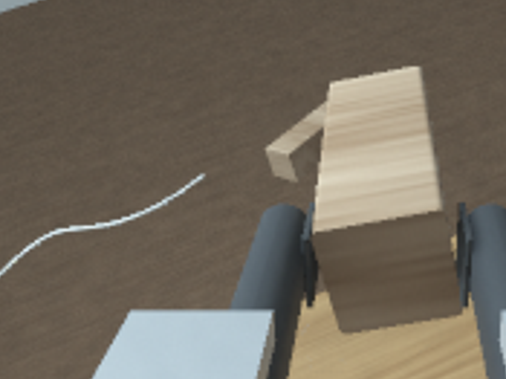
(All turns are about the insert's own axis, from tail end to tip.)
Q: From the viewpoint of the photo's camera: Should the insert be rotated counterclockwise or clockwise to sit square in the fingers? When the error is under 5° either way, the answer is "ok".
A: clockwise

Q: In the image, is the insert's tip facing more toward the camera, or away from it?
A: away
